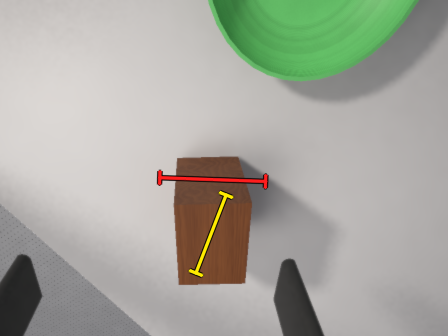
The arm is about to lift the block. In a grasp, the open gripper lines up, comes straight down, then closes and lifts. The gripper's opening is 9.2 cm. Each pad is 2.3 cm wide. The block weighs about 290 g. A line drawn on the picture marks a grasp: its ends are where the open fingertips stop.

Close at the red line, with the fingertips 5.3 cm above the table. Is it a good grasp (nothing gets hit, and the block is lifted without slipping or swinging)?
Yes
